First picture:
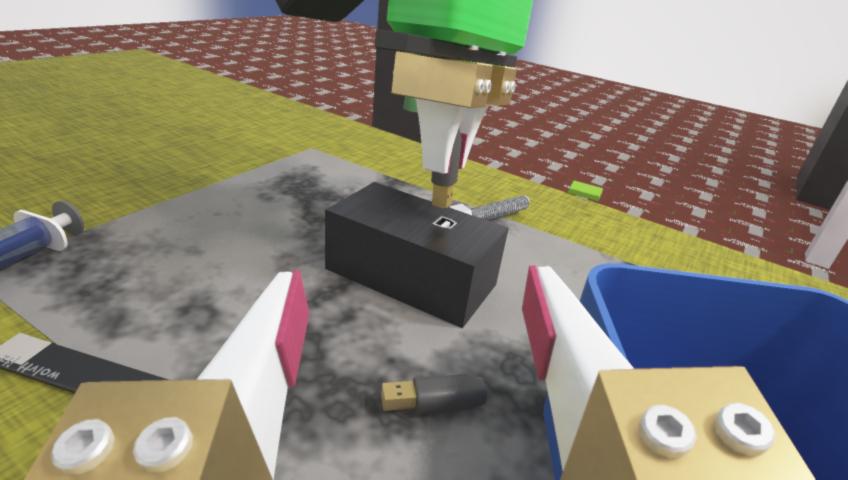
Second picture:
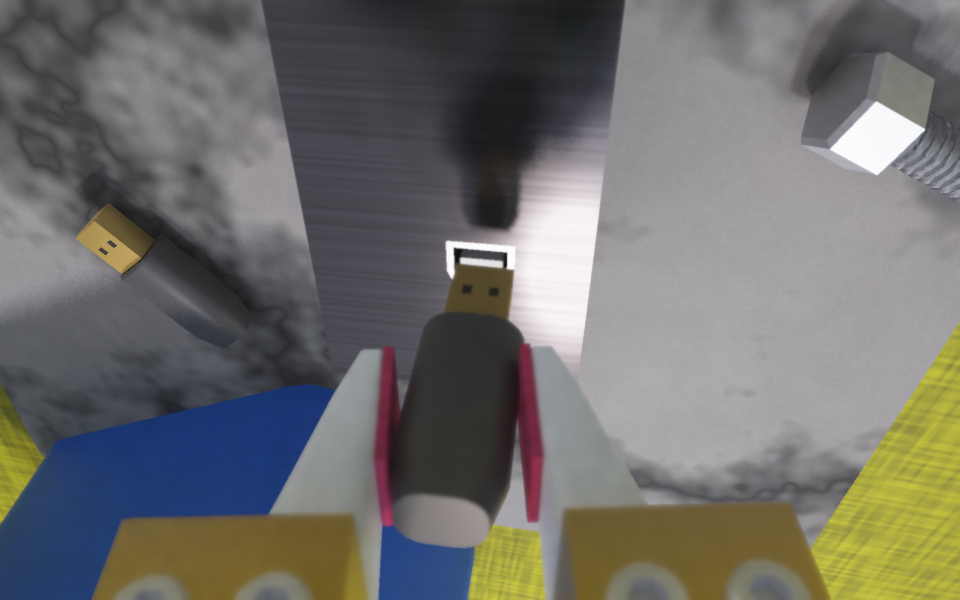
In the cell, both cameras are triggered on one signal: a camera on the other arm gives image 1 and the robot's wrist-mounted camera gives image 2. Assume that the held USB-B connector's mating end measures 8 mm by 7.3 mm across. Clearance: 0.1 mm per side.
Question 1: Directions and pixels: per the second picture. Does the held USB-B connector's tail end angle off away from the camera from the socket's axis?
No

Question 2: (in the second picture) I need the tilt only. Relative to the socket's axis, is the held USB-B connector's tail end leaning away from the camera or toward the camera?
Toward

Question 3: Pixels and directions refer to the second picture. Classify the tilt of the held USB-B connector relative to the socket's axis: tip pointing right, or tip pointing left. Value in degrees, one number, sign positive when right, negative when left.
-1

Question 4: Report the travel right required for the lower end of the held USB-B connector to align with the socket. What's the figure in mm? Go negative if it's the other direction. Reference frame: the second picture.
-1.1

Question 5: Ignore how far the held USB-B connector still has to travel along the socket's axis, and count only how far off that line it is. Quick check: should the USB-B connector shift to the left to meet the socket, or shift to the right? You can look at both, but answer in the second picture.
It should shift to the left.

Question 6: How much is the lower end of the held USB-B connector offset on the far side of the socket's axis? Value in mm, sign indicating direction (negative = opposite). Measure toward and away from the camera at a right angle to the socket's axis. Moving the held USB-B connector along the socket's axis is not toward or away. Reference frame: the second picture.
-4.0

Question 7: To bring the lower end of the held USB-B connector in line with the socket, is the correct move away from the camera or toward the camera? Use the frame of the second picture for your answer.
Away

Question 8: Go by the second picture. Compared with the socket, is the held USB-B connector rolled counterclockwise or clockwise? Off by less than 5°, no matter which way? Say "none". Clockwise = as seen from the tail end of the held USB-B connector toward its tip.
none
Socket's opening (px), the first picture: (445, 222)
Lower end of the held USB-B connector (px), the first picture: (442, 204)
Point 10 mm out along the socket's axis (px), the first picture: (448, 204)
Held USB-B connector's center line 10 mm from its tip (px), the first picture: (443, 185)
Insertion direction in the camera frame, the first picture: [-0.11, 0.85, 0.51]
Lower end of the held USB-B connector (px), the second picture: (484, 285)
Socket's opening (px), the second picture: (480, 268)
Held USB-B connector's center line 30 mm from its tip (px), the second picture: (453, 452)
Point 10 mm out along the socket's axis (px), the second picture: (470, 313)
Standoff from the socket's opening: 8.1 mm
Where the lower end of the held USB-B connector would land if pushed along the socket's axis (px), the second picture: (491, 249)
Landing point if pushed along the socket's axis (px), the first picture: (440, 219)

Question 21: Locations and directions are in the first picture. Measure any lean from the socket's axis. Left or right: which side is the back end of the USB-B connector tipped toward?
Left

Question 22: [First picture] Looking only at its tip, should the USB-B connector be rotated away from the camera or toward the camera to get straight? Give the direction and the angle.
Away from the camera, 3°

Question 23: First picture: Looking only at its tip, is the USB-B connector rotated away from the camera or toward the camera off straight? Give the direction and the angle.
Toward the camera, 3°
